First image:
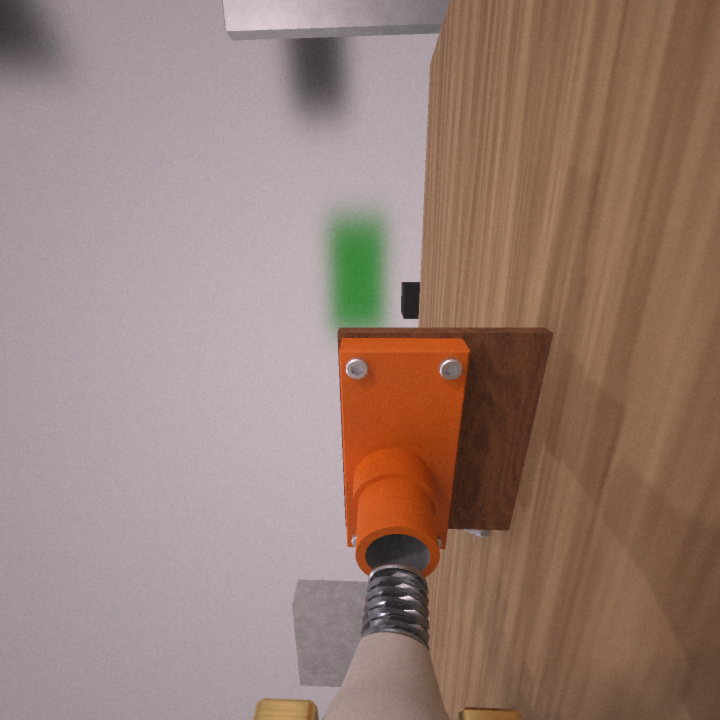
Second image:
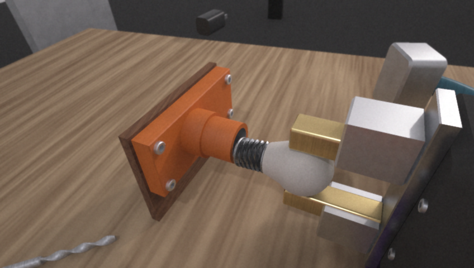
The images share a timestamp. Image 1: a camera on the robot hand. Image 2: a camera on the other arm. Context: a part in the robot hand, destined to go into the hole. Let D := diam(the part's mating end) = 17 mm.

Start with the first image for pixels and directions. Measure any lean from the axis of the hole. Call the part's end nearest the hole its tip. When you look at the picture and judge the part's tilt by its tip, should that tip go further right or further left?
The tip should go further left.

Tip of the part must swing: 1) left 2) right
1

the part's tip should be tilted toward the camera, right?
no

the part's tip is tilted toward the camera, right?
yes

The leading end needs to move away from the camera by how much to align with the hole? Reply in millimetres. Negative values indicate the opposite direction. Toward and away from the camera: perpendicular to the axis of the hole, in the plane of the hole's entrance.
-6

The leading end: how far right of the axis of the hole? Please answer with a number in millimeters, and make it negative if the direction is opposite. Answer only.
0

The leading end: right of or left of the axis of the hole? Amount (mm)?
0 mm

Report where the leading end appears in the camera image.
[397, 580]

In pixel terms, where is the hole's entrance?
[397, 556]

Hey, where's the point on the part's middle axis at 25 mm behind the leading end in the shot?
[391, 696]

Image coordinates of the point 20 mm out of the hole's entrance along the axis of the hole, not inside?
[402, 637]

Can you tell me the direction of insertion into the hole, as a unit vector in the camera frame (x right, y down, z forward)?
[0.04, -0.41, 0.91]

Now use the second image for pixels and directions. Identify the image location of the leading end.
[240, 151]

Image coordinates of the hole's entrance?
[239, 143]

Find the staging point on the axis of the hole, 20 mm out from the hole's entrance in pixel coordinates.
[273, 153]

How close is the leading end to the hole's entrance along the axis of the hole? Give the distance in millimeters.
3 mm

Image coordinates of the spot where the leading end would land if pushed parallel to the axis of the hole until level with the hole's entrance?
[235, 149]

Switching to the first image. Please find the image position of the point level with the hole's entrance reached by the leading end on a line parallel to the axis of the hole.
[397, 570]

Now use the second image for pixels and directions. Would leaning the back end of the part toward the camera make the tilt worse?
Yes

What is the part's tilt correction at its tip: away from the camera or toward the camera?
The tip needs 6° toward the camera.

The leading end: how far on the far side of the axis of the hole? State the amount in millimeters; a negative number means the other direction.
-4

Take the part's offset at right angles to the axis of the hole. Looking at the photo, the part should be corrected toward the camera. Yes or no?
No
